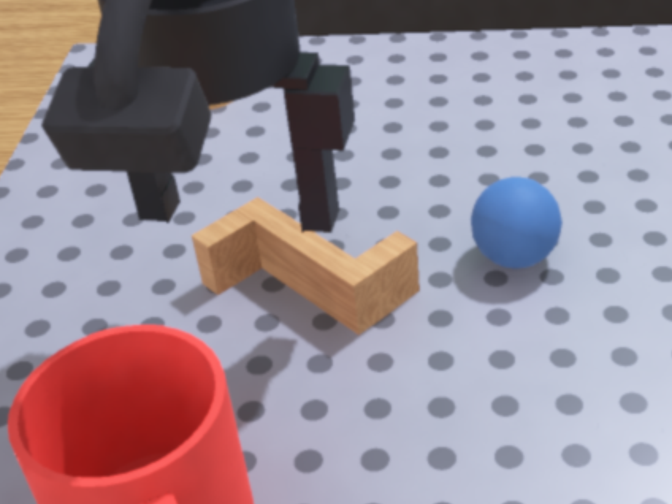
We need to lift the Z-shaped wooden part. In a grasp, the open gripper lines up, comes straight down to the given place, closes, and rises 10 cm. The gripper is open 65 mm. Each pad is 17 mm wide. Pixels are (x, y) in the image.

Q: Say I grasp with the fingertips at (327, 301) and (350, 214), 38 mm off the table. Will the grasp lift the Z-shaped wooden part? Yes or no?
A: No
